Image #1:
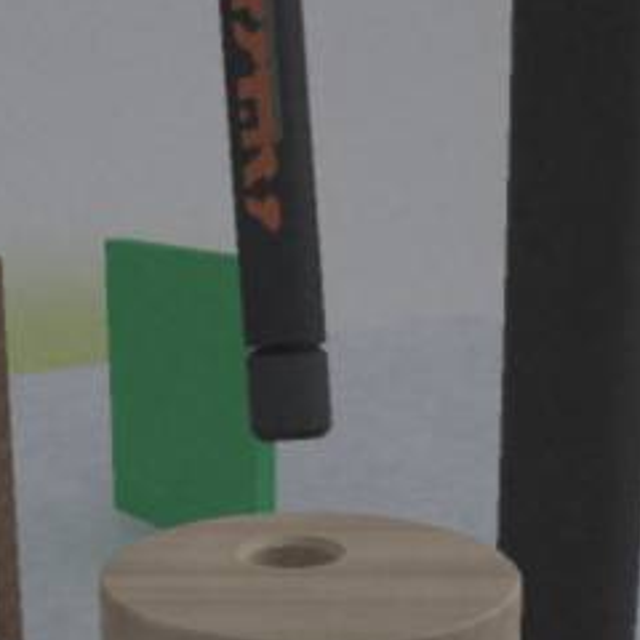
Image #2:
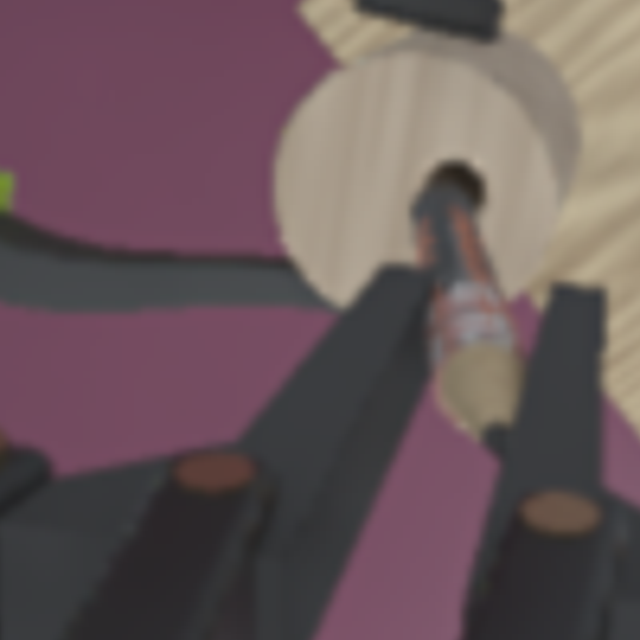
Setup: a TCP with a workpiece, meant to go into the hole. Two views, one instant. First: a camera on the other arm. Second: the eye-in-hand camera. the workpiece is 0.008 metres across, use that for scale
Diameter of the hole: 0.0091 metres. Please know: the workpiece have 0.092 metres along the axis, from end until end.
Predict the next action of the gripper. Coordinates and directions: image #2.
Tilt the workpiece's rear end 12 degrees to the left, pivoting on its leading end. Then guide it straight in.
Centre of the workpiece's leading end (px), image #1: (292,440)
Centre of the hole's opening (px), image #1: (290,550)
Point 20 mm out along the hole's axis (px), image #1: (290,351)
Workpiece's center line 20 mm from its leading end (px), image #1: (277,233)
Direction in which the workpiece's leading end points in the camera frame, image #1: [0.08, 1.00, 0.06]
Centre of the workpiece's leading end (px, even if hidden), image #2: (440,210)
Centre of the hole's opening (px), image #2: (454,191)
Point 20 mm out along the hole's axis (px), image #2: (428,224)
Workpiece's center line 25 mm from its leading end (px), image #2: (450,251)
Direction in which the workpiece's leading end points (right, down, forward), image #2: [-0.14, -0.22, 0.97]
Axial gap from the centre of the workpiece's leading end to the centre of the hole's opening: 11 mm
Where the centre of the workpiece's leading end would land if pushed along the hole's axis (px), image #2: (454,192)
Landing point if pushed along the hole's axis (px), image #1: (292,550)
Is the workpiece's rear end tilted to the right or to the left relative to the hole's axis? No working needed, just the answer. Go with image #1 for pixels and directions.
Left
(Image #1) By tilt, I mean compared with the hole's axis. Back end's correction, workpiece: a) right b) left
a
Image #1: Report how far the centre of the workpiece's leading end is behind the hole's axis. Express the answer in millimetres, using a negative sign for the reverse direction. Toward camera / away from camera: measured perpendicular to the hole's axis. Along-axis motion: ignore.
0
